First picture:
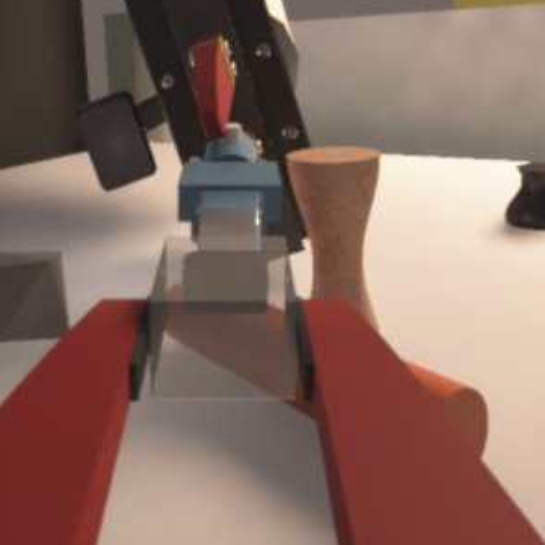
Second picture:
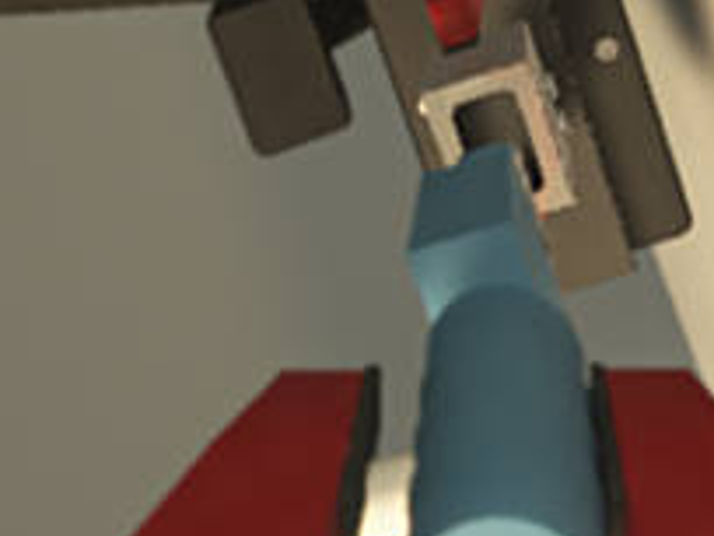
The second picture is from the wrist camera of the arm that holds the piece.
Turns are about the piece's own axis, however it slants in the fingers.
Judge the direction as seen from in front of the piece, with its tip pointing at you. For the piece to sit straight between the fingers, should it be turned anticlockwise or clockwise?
Anticlockwise
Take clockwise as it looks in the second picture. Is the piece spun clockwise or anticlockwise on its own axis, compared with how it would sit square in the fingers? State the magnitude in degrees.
Anticlockwise, 18°
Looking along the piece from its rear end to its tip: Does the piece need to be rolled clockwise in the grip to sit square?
Yes
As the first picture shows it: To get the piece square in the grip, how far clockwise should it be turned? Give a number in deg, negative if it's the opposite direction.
-18
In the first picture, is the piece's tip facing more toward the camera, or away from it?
Toward
